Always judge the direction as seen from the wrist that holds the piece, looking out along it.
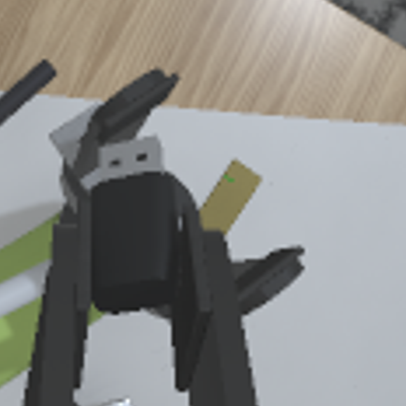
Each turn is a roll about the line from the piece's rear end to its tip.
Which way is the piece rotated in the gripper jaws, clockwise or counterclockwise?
Counterclockwise
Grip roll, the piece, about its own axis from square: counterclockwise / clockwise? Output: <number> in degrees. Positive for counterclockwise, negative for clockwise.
22
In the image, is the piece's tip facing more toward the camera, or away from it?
Away
